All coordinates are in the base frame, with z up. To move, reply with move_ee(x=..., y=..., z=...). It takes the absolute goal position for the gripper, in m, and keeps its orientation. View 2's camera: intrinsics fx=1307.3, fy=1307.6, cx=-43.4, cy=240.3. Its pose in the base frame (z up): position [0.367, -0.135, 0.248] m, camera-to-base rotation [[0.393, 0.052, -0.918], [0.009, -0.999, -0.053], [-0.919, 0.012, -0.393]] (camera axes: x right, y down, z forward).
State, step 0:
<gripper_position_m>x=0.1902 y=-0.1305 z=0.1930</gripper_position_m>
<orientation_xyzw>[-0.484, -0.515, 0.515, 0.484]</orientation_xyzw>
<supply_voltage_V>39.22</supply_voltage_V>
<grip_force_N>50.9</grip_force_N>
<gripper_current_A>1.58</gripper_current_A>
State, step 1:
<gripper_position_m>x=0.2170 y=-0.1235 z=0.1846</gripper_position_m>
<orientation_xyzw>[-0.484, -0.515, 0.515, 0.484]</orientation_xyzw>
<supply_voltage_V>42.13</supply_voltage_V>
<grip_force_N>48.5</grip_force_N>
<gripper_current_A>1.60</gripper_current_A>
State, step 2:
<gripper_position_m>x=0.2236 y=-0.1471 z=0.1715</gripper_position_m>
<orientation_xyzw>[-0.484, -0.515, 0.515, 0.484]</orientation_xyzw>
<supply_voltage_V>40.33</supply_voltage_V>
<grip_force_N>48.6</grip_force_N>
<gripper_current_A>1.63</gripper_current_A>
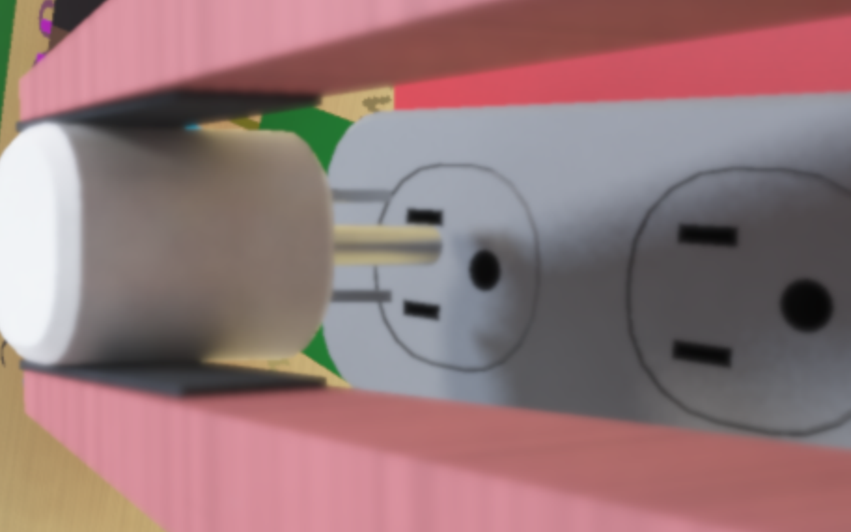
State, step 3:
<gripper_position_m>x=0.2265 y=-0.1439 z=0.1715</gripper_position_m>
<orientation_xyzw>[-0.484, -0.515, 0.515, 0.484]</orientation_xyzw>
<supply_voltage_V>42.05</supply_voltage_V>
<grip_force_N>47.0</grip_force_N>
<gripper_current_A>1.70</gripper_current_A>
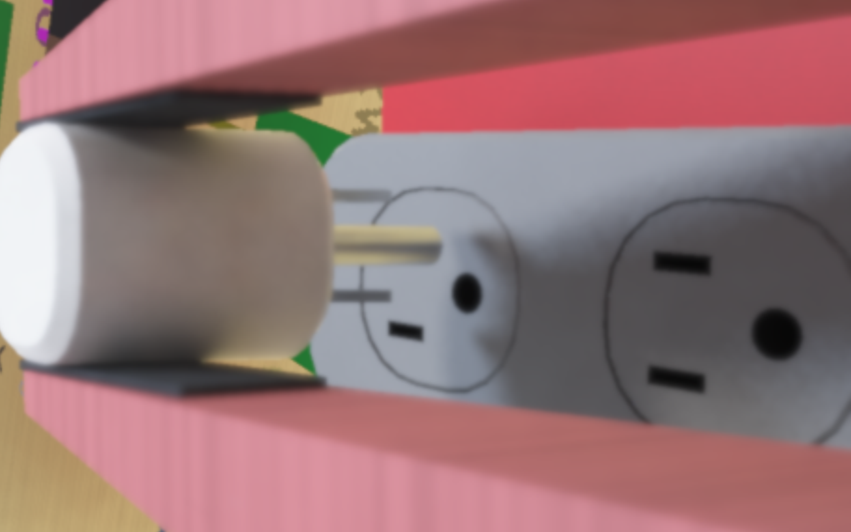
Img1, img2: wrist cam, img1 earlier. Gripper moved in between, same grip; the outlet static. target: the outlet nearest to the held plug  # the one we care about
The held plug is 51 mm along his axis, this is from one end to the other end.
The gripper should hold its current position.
move_ee(x=0.2265, y=-0.1439, z=0.1715)
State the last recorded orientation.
[-0.484, -0.515, 0.515, 0.484]
